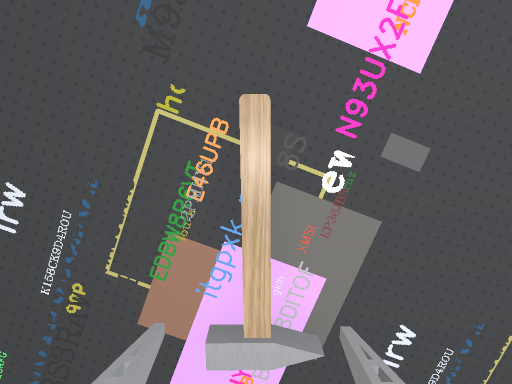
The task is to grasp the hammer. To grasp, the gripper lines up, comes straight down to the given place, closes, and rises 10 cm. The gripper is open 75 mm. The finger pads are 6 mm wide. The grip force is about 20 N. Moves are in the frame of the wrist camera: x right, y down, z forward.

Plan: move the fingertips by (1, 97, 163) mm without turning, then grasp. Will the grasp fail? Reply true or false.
true
